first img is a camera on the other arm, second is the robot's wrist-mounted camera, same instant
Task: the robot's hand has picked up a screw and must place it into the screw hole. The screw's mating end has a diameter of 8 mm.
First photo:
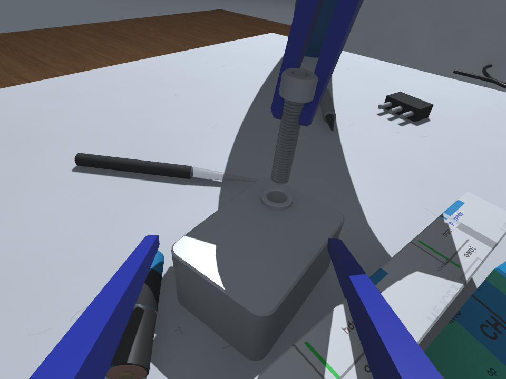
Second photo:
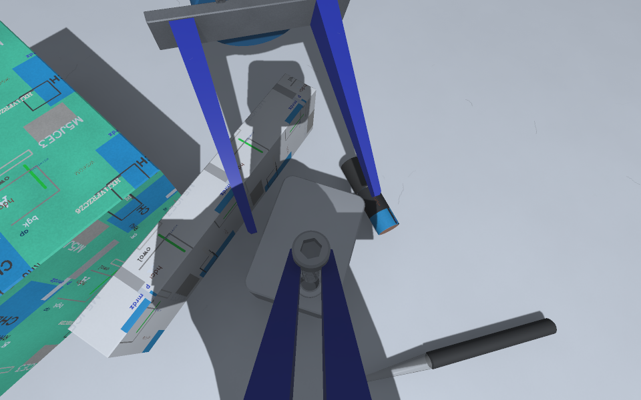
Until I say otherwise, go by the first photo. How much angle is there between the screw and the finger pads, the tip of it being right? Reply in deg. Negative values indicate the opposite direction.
0
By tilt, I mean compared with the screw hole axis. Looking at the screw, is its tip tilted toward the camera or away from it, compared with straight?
away
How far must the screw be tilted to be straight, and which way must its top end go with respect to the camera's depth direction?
2 degrees, top end away from the camera
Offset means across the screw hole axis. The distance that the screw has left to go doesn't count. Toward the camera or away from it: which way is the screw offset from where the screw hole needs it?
Toward
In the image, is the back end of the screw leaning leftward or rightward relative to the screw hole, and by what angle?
Rightward, 2°
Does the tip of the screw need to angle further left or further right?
Further right
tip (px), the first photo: x=279, y=179
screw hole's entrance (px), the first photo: x=277, y=195
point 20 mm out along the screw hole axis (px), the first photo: x=282, y=158
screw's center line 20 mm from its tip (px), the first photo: x=287, y=139
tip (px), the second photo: x=310, y=274
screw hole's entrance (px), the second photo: x=310, y=280
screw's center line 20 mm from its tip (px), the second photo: x=310, y=265
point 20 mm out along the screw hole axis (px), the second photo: x=312, y=274
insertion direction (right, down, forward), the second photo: [-0.08, 0.37, 0.92]
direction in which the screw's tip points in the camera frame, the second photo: [-0.03, 0.39, 0.92]
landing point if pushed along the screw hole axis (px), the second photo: x=309, y=277
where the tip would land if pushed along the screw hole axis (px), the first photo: x=276, y=197
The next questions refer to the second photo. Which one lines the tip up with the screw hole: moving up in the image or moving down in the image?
down
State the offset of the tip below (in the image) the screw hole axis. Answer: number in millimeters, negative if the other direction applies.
-1.4
